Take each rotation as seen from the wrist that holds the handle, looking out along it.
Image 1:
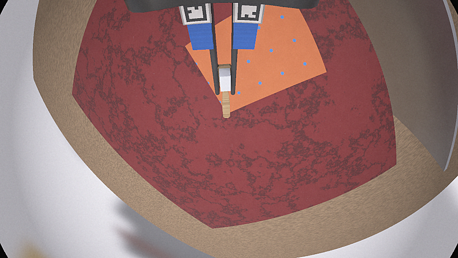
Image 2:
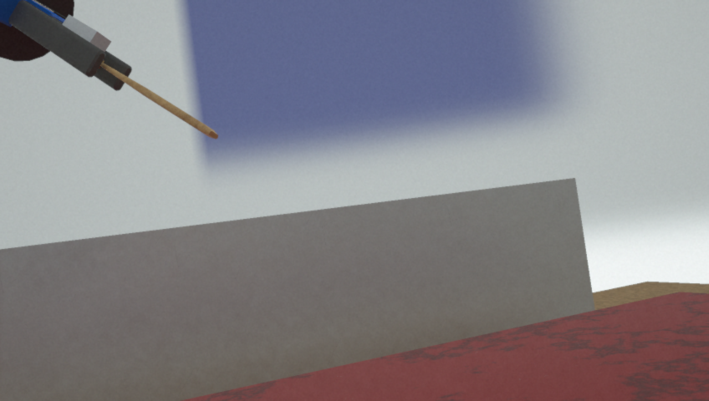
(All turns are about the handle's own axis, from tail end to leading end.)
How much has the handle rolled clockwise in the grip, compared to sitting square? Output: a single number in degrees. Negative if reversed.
-4
